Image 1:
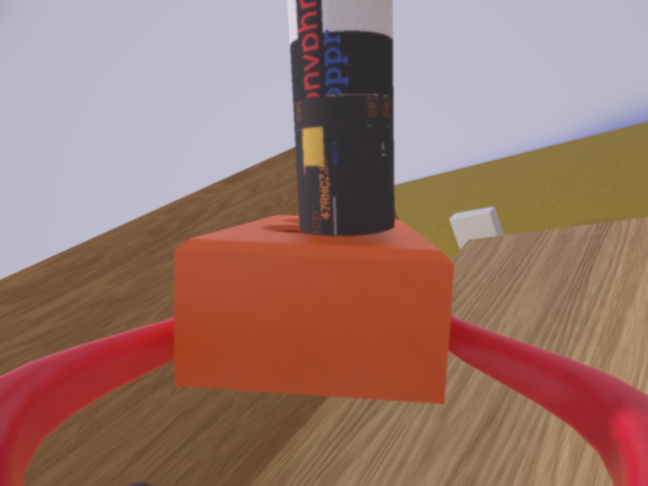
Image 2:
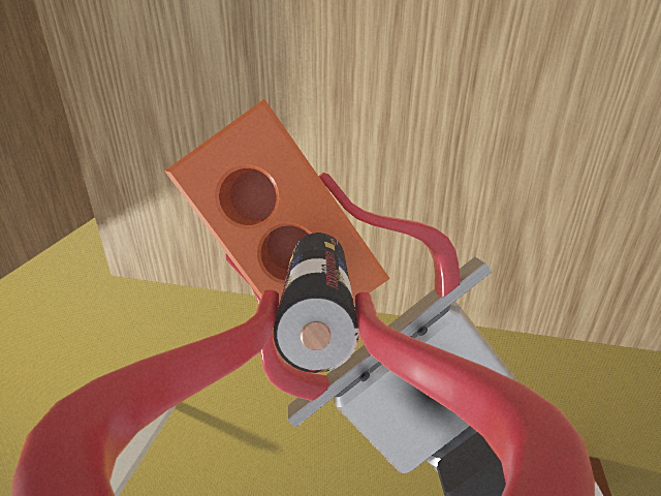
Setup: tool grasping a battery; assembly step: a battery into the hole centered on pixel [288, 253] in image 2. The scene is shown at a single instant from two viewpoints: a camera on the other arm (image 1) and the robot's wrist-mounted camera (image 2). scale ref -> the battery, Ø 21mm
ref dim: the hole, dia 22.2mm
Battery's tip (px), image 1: (347, 228)
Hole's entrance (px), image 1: (312, 229)
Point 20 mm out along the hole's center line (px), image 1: (314, 144)
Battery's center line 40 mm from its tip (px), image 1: (341, 34)
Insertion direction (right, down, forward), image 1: [-0.04, 0.99, 0.11]
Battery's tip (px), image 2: (318, 258)
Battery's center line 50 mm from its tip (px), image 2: (316, 304)
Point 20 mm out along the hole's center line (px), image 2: (284, 262)
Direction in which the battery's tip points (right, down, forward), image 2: [-0.04, -0.24, 0.97]
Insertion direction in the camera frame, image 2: [-0.04, -0.13, 0.99]
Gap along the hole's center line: 1.2 mm
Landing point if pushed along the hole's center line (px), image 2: (318, 257)
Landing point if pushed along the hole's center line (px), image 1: (346, 233)
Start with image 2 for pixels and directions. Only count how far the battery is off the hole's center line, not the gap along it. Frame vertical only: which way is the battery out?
Toward the bottom
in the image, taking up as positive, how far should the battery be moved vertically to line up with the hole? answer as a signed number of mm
+1.7 mm
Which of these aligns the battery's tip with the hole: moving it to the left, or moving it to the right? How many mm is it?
Left, 11.7 mm
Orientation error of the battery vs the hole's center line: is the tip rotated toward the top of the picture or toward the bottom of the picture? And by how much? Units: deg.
Up, 6 degrees
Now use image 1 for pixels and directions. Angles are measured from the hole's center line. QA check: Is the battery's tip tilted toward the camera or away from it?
The tip is tilted 5° away from the camera.
